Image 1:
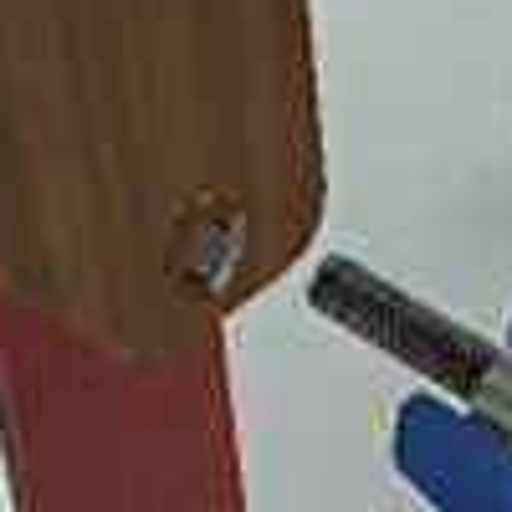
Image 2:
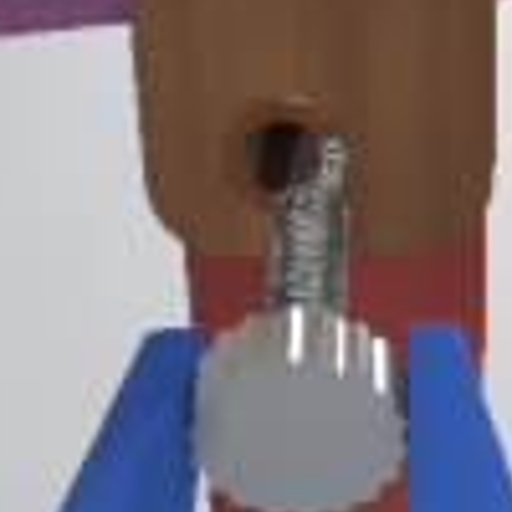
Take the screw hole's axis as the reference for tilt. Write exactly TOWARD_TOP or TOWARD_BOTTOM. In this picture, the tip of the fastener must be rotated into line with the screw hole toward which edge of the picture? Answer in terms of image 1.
TOWARD_BOTTOM
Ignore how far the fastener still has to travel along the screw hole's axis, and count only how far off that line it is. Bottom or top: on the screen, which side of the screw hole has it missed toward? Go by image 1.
top
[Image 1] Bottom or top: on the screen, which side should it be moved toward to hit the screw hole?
bottom
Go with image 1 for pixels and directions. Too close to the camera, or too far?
Too far.
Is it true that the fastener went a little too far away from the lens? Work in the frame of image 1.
Yes
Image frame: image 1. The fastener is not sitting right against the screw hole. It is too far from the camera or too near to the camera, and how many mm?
Too far from the camera, by 2.9 mm.
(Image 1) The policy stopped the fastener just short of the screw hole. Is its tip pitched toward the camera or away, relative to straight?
Its tip is pitched toward the camera.
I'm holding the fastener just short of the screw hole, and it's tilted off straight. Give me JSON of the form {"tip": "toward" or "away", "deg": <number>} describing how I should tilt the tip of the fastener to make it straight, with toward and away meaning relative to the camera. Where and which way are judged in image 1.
{"tip": "away", "deg": 8.6}
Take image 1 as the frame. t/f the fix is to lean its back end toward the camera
true
